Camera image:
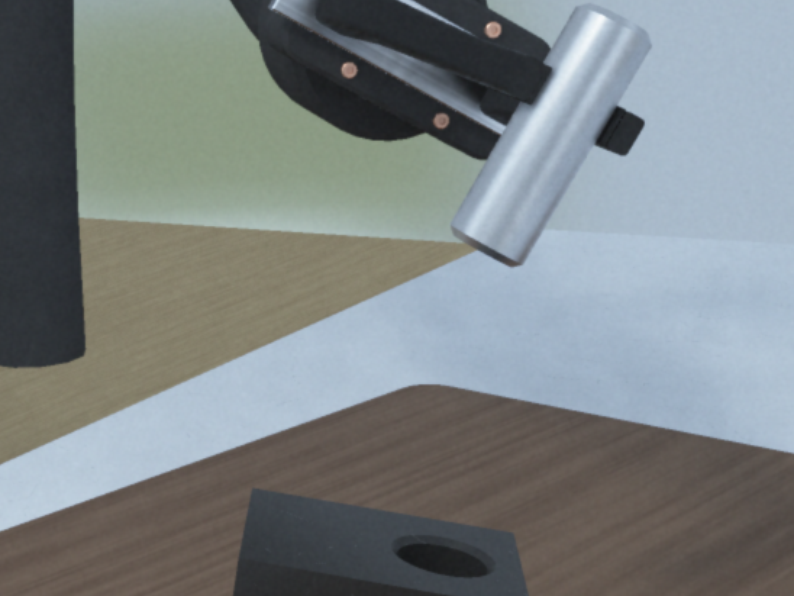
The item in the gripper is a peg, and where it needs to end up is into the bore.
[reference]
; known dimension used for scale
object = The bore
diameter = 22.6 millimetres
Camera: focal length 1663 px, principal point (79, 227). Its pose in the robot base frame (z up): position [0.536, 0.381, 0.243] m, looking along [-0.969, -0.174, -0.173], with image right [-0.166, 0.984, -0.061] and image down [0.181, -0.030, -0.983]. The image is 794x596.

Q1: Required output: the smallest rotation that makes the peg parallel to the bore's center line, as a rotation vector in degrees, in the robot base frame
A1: [21, 6, -1]

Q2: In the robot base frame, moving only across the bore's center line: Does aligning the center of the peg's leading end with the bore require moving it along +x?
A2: Yes

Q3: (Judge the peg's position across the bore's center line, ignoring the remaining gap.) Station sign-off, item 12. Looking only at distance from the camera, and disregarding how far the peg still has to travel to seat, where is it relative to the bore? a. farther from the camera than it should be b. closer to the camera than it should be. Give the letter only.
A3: a

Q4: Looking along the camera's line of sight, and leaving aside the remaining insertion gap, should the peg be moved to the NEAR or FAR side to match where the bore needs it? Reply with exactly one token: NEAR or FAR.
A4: NEAR

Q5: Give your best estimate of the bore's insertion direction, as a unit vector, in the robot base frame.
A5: [0.00, -0.18, -0.98]

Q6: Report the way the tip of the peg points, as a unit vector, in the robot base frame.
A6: [0.10, -0.52, -0.85]

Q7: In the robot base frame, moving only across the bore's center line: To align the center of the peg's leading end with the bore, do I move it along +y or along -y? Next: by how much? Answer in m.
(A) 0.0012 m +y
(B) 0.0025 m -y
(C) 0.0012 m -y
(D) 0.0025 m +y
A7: D

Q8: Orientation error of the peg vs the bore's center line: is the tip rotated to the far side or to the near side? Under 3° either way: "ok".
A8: Near side

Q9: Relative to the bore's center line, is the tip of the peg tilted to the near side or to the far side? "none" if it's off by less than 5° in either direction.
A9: Near side

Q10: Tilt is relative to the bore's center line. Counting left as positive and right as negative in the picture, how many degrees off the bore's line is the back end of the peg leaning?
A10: -20°

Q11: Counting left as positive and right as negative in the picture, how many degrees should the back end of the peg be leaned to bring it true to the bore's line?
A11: 20°

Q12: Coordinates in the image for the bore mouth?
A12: (443, 555)

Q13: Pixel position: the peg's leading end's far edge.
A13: (481, 249)

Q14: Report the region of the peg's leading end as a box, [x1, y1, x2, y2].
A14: [453, 235, 511, 267]

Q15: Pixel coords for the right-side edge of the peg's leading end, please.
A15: (511, 267)

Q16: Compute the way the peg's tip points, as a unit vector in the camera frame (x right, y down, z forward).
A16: [-0.47, 0.87, 0.14]

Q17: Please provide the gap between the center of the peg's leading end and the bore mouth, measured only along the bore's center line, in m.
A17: 0.0767 m

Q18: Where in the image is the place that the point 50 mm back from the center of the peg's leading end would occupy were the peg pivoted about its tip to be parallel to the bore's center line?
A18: (517, 48)

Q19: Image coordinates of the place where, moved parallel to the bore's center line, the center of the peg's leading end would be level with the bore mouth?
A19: (431, 543)

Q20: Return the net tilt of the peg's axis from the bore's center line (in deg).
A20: 22°
